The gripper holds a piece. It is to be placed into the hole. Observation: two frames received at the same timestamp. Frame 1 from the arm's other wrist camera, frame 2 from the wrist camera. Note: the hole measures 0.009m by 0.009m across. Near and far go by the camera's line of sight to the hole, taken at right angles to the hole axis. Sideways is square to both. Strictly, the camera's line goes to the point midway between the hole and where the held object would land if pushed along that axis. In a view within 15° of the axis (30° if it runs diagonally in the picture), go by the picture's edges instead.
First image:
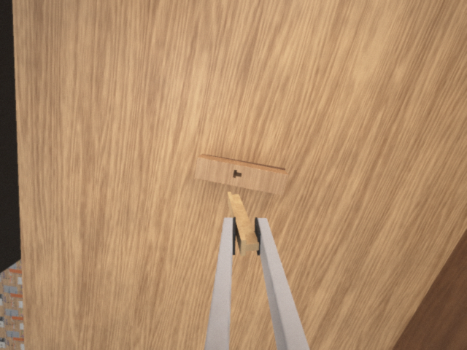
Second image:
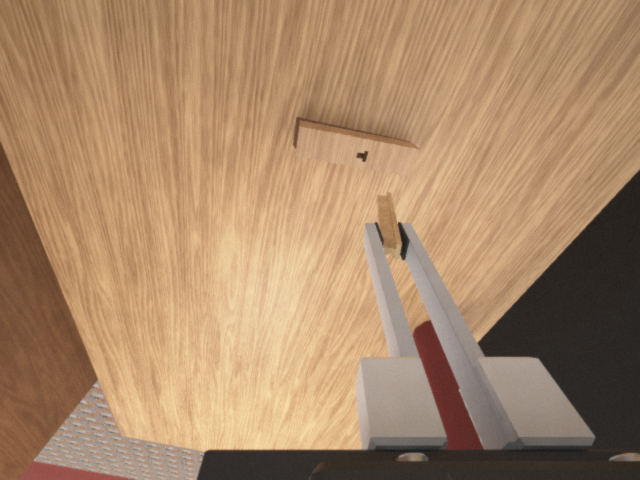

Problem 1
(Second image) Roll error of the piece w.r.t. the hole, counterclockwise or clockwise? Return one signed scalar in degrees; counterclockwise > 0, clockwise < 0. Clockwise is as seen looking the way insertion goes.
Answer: +11

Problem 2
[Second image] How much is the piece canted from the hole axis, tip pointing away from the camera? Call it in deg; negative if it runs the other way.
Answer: +7

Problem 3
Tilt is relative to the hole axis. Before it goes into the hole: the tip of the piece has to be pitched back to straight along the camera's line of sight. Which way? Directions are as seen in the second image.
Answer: Toward the lens

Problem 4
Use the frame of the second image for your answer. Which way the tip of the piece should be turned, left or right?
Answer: It should be turned to the left.
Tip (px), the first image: [233, 196]
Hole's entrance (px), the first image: [237, 174]
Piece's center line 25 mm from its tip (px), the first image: [238, 212]
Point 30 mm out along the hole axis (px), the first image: [236, 181]
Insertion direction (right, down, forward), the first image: [0.05, -0.24, 0.97]
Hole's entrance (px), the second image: [361, 155]
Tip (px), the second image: [383, 198]
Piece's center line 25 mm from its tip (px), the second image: [386, 216]
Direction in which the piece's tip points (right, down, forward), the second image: [0.15, -0.53, 0.84]
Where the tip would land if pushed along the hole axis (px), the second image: [362, 159]
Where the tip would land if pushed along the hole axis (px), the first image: [237, 171]
